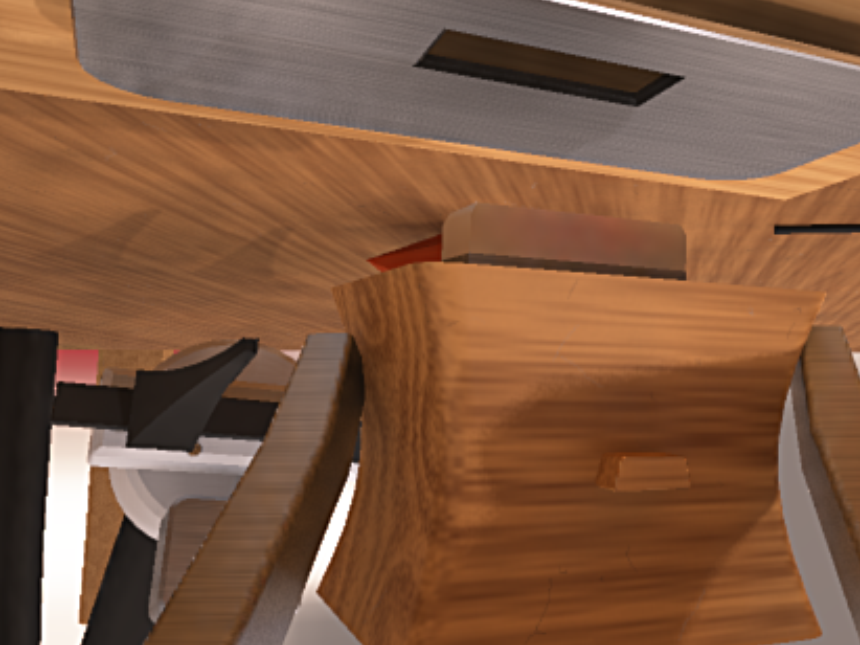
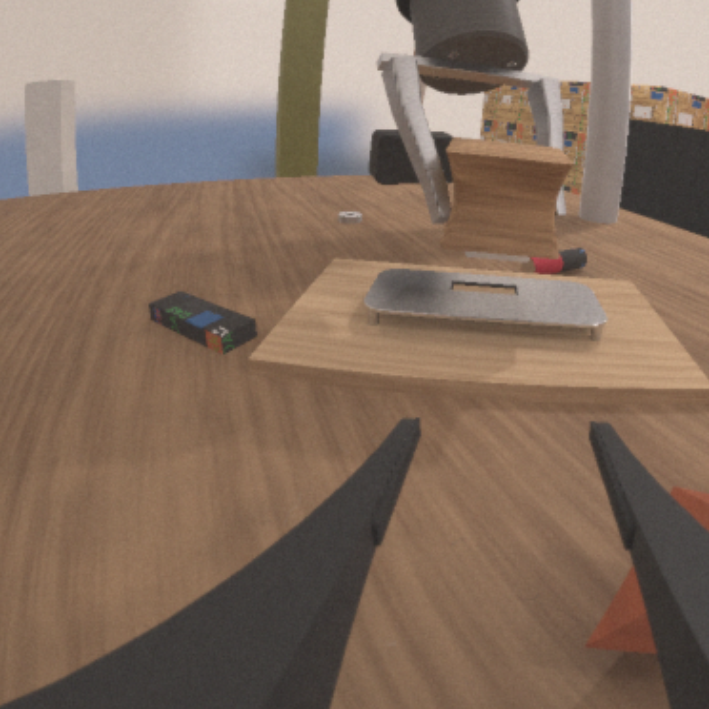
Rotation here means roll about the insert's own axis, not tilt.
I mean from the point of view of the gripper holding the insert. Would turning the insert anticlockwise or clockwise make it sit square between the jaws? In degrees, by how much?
29 deg anticlockwise
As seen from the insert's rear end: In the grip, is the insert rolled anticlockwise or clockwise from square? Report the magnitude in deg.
29 deg clockwise
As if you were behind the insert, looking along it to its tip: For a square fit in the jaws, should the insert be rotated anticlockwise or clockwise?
Anticlockwise
